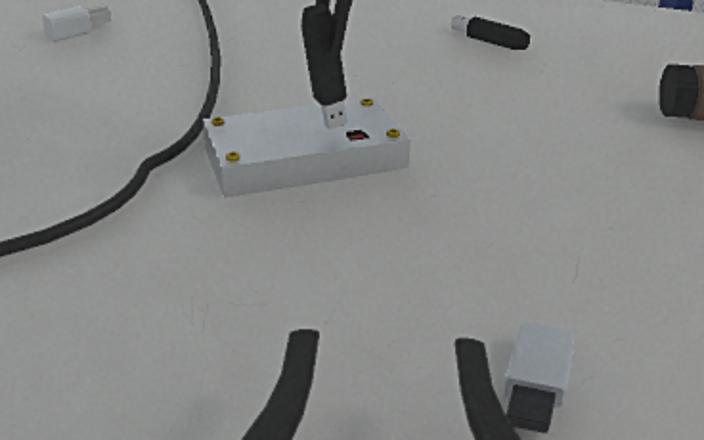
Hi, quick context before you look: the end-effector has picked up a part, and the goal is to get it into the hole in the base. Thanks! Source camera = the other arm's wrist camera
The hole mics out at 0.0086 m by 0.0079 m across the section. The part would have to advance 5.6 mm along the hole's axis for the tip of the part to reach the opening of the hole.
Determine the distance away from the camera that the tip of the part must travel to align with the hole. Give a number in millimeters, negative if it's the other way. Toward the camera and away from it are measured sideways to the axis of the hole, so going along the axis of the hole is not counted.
1.2

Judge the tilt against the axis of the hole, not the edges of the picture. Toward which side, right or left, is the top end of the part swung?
left

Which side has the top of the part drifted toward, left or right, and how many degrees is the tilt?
Left, 10°

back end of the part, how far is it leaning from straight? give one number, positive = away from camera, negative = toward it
-3°

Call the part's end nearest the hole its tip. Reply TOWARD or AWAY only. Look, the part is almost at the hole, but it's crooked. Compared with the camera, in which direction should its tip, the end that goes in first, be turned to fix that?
TOWARD

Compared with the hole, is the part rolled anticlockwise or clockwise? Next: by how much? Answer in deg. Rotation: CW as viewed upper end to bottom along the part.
Hard to tell from this view: somewhere between 28° clockwise and 17° anticlockwise. I'd look again from closer, or from another side.

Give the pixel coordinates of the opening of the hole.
[356, 135]

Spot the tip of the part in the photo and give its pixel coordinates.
[334, 123]

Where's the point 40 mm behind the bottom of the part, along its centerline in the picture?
[319, 32]

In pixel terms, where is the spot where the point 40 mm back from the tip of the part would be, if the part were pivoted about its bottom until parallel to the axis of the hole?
[337, 29]

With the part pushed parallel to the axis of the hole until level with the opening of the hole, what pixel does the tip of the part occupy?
[334, 135]
